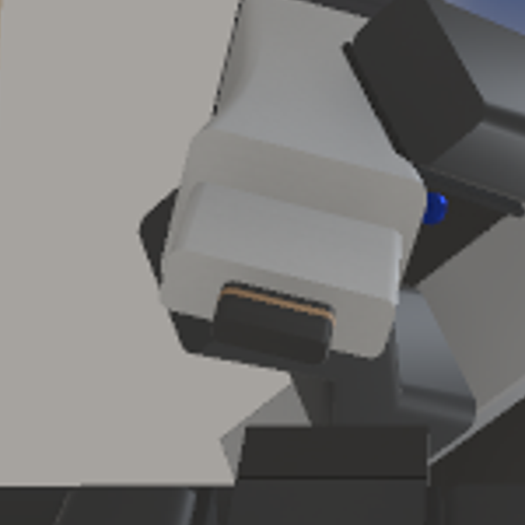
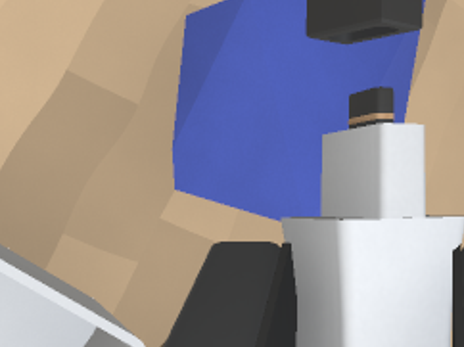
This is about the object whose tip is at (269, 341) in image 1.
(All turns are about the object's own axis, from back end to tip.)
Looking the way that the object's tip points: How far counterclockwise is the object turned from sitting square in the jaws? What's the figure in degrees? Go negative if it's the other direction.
-31
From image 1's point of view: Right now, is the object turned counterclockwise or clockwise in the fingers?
Counterclockwise
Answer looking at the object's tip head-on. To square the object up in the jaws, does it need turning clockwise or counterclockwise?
Clockwise
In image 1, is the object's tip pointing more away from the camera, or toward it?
Toward
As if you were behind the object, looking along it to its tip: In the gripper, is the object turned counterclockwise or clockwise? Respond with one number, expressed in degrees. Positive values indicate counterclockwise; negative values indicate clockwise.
-31
